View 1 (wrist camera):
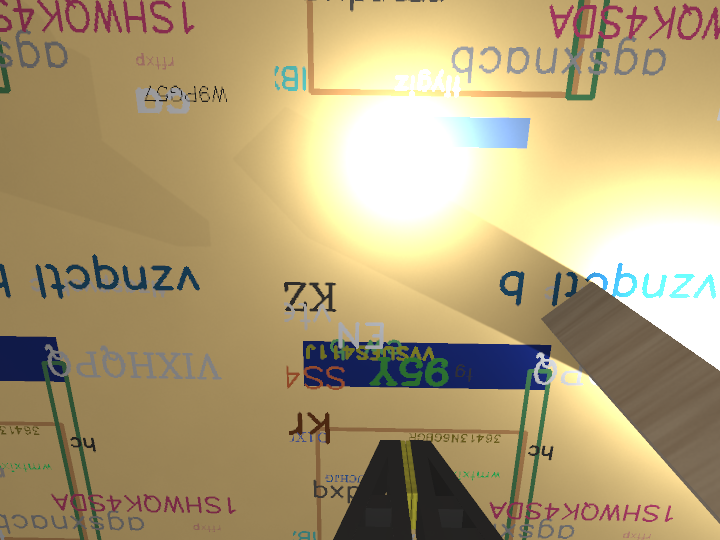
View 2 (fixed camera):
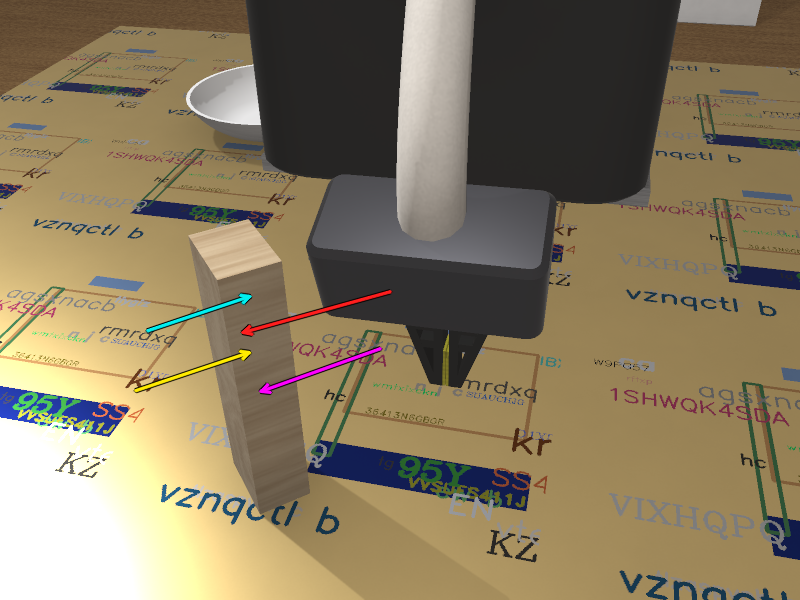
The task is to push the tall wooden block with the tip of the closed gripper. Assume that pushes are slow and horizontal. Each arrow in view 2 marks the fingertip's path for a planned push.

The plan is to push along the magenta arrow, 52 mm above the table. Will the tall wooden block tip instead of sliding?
Yes

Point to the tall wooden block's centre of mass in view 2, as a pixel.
[254, 375]
